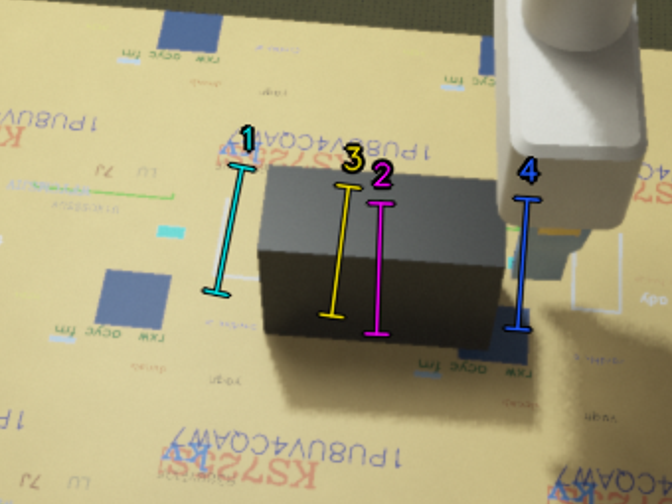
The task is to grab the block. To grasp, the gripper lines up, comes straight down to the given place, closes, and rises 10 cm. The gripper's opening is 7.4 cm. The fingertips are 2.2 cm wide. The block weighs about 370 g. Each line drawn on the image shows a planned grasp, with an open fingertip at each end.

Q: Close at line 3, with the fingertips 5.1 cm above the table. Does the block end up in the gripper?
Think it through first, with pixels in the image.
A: Open fingertips: (331, 315) and (348, 186)
Way in: clear.
The fingers overlap it by 2.5 cm from their tips.
Width at the pads: 4.8 cm
Once gripped, the pads press on it head-on.
Weight: about 370 g
Center of mass: (381, 260), 1.9 cm horizontally from the middle of where it's gripped
The pads can hold that.
Answer: Yes
